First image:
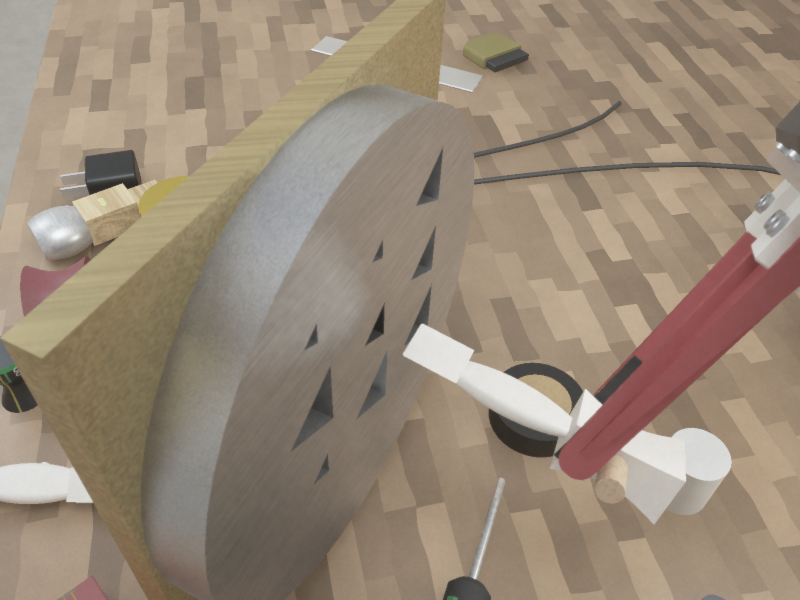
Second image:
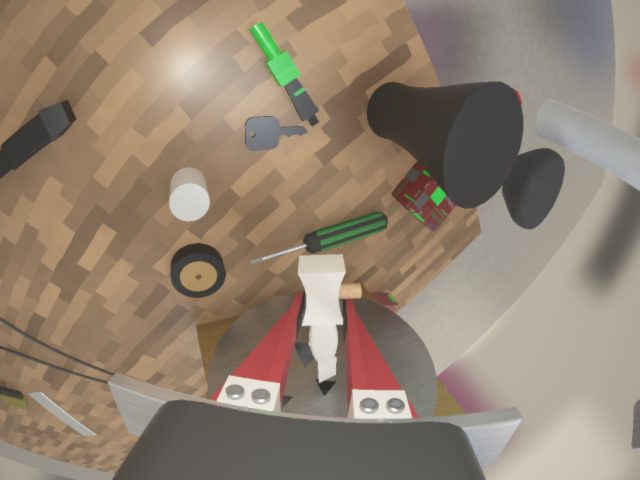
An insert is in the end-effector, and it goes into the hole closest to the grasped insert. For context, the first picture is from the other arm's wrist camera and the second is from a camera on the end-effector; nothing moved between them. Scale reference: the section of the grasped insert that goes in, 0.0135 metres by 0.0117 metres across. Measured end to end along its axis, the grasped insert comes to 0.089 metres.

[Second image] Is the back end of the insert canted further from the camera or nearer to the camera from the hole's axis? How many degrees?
8 deg further

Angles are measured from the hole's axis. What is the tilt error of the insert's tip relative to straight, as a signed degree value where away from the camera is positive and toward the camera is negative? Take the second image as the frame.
-8°

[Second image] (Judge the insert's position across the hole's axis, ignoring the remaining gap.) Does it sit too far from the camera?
Yes.

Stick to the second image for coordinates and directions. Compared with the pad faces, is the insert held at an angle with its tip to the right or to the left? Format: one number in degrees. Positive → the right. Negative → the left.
5

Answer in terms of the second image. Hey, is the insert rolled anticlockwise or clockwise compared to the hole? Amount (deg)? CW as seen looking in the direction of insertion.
23 deg clockwise

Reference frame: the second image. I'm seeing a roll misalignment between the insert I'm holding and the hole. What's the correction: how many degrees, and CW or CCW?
23° CCW

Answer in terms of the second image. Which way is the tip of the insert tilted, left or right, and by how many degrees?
Right, 5 degrees

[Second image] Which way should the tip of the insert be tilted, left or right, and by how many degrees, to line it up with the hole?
Left, 5 degrees
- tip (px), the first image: (410, 344)
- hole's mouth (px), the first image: (377, 327)
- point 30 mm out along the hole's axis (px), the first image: (463, 362)
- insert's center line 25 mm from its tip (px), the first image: (480, 381)
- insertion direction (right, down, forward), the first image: [-0.89, -0.35, 0.28]
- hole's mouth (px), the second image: (325, 385)
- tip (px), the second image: (324, 375)
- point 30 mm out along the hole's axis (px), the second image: (328, 364)
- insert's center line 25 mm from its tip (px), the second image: (323, 350)
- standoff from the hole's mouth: 11.6 mm
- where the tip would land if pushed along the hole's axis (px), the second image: (323, 383)
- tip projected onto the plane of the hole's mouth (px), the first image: (378, 331)

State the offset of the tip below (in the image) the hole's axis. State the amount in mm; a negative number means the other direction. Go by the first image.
1.2

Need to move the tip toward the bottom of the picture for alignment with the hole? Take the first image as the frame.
no
